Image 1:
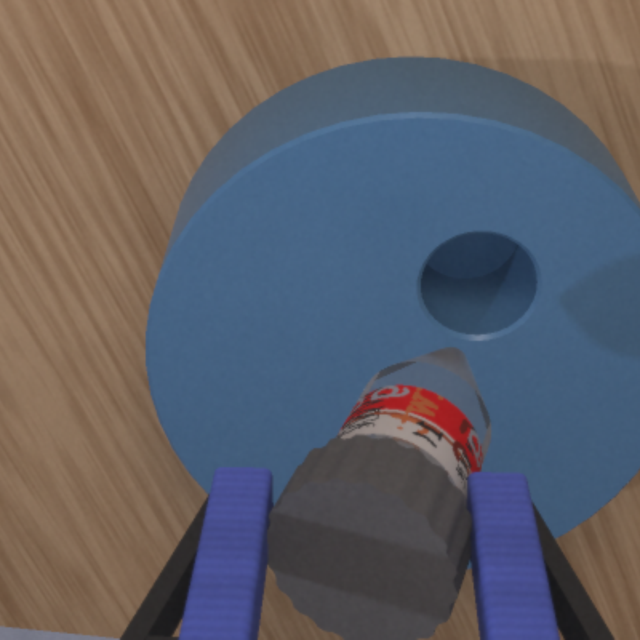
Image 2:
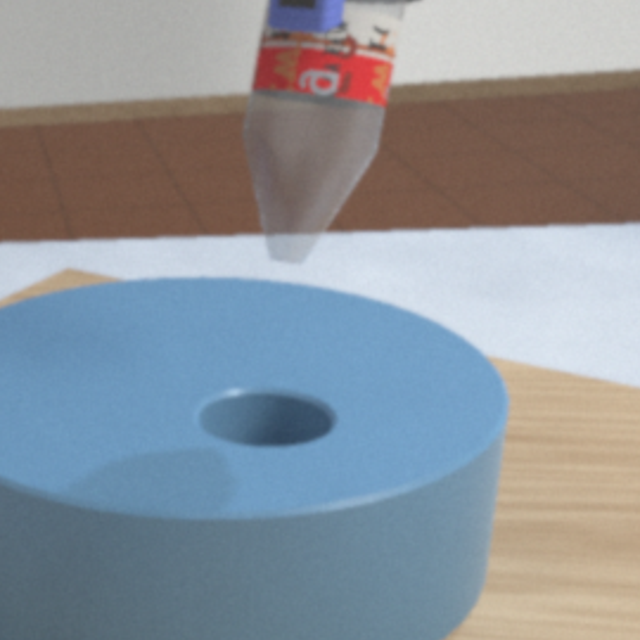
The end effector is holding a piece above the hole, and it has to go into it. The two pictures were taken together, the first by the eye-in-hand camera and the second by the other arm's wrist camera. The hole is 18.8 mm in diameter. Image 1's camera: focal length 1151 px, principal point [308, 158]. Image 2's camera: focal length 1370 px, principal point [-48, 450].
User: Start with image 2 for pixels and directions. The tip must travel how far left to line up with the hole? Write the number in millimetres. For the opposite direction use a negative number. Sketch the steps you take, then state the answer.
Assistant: Tip at [286, 261], hole at [264, 415]
Gap along the axis ≈ 21.1 mm
Pushed straight in, it lands at [278, 399]
Its miss has a component of 13.6 px right
Scale that way ≈ 7.11 px/mm
Offset = 13.6 / 7.11 = 1.9 mm
Answer: +1.9
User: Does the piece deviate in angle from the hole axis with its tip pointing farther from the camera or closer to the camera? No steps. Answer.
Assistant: closer
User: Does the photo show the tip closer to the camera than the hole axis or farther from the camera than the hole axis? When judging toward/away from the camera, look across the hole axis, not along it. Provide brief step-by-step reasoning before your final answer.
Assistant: Image 2: tip at [286, 261], hole at [264, 415]
Image 1: tip at [452, 360], hole at [479, 286]
Let g be the gap along the axis, d the offset away from image 2's camera, and s the offset to the right in image 2
s ≈ 1.9 mm
In image 2 it looks 21.6 mm out along the axis: 0.91 g + 0.42 d = 21.6
In image 1 it looks -6.1 mm across the axis (right is positive): -0.99 d - 0.12 s = -6.1
Solving: g = 21.0 mm, d = 5.9 mm
Answer: farther
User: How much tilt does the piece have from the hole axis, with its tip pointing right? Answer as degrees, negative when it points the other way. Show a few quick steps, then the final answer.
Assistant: Tip at [286, 261]
30 mm back along its center line: [328, 39]
If it were straight, that would be at [297, 40]
The difference has a component of 31.7 px right
At about 7.81 px/mm, that's 31.7 / 7.81 = 4.1 mm
Its rear end leans asin(4.1 / 30) = 8° that way, so its tip points left
Answer: -8
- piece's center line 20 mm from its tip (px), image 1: [416, 437]
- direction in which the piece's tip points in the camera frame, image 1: [0.34, -0.35, 0.88]
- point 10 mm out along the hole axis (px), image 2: [267, 350]
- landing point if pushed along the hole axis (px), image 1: [440, 288]
